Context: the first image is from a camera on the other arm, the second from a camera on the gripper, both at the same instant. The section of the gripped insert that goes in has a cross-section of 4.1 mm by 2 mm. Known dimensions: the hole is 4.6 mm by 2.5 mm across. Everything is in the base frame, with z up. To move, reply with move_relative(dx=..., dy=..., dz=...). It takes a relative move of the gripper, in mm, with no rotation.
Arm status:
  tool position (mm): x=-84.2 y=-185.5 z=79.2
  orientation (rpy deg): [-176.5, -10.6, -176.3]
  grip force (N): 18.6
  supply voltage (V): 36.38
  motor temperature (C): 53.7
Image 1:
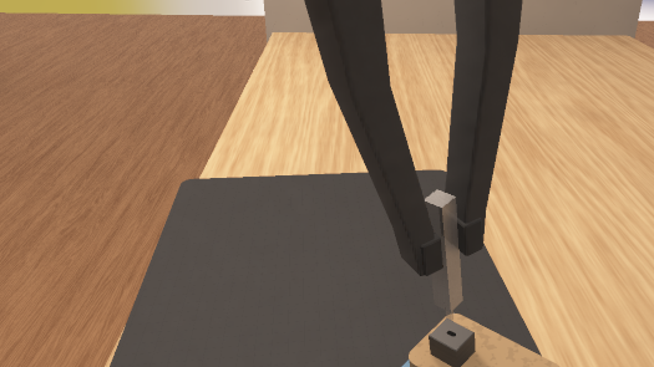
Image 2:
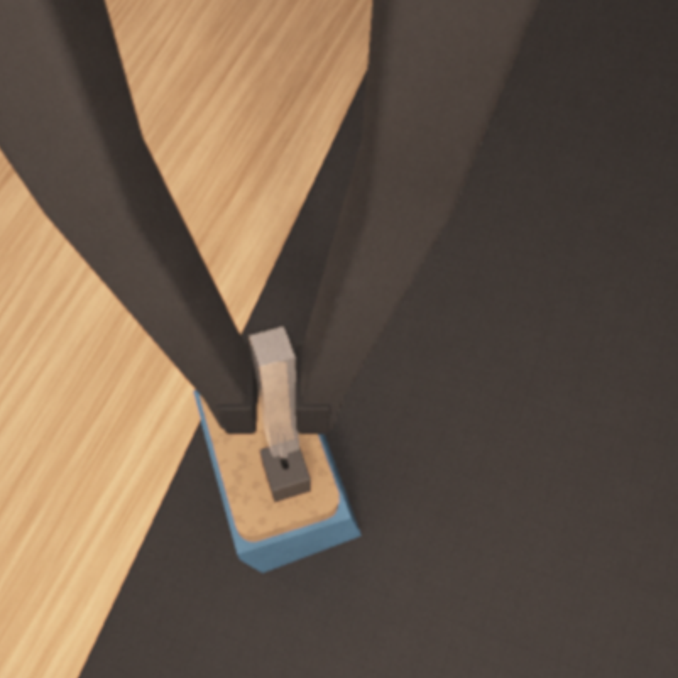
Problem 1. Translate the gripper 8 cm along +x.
move_relative(dx=80.0, dy=0.0, dz=0.0)
